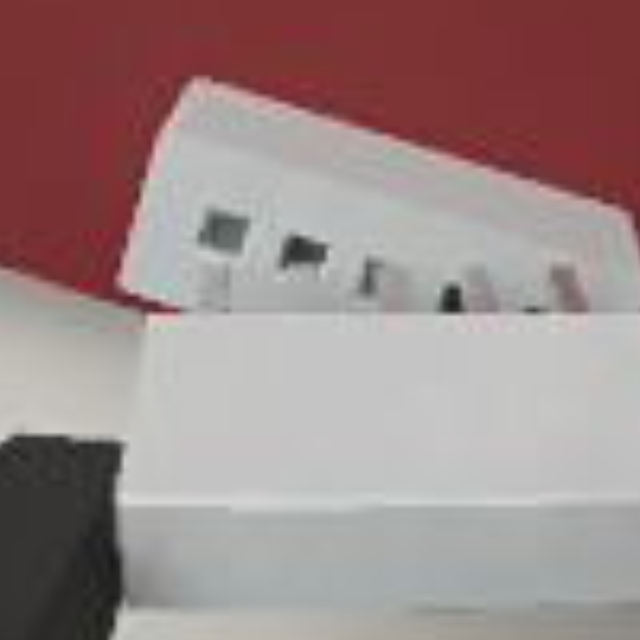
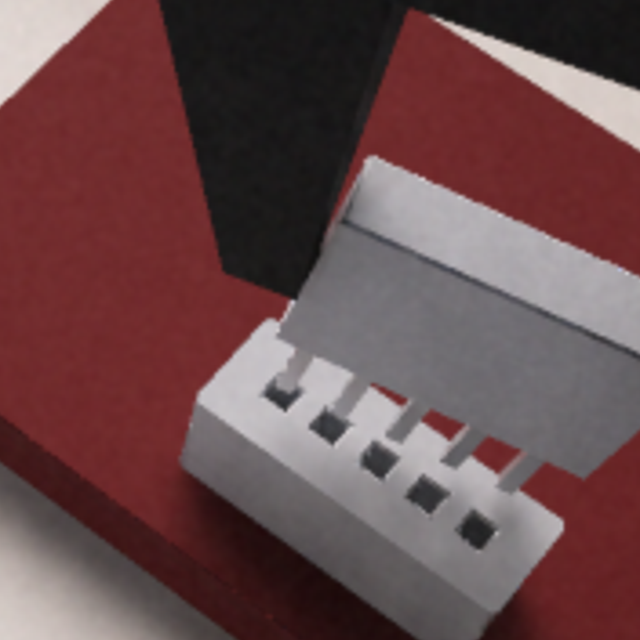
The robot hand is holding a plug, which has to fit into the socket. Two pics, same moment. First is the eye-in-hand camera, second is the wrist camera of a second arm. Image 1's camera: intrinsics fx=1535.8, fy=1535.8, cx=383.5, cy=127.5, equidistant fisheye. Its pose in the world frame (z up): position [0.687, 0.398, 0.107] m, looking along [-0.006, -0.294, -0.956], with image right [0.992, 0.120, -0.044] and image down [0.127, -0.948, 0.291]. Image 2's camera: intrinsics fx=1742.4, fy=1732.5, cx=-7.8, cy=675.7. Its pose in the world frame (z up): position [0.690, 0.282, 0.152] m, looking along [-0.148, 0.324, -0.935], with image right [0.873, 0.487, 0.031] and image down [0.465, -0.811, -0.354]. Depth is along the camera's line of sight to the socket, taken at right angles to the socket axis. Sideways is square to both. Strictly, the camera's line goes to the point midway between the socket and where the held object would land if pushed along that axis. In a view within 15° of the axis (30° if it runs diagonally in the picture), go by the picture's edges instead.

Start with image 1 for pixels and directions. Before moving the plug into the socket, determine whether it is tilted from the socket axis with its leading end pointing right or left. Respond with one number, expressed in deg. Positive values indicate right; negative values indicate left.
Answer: -6

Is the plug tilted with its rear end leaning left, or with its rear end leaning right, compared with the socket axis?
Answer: Right

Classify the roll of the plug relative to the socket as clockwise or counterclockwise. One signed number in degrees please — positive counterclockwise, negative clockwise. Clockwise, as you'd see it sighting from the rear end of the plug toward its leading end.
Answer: 16

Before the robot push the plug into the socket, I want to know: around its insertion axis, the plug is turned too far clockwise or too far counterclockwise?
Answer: Too far counterclockwise

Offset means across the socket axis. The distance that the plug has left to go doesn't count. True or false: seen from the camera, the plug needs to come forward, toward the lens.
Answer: False

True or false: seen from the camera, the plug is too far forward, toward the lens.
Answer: True

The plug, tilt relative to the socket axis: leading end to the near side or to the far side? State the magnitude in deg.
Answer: Near side, 2°
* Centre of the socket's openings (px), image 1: [383, 285]
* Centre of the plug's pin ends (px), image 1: [388, 277]
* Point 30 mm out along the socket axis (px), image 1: [353, 552]
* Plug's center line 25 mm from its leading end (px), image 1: [423, 515]
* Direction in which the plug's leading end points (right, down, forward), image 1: [-0.06, -0.34, 0.94]
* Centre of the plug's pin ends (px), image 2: [395, 433]
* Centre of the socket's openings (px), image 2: [378, 461]
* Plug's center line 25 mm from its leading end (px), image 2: [512, 289]
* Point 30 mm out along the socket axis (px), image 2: [481, 257]
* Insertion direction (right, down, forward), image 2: [-0.03, 0.35, 0.93]
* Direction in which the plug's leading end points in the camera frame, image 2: [-0.11, 0.27, 0.96]
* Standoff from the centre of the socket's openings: 2.5 mm
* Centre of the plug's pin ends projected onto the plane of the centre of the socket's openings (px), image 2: [388, 447]
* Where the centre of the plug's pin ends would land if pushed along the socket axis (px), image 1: [390, 261]

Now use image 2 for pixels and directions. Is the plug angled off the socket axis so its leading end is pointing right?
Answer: No

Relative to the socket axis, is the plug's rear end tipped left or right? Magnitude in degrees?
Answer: Right, 6°
